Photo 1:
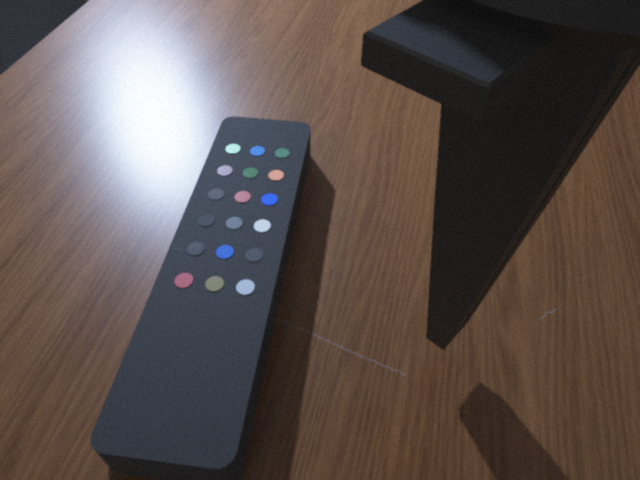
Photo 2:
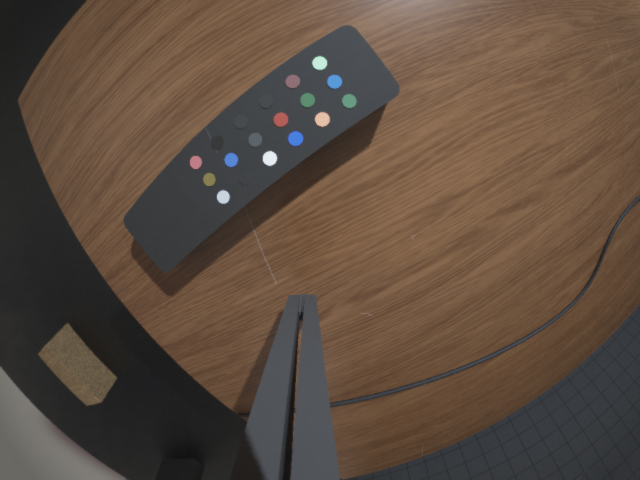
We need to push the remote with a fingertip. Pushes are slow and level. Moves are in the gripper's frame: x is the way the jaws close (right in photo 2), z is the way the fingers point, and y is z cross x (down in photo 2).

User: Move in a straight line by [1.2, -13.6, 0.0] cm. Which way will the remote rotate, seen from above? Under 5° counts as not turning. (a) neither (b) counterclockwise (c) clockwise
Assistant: b
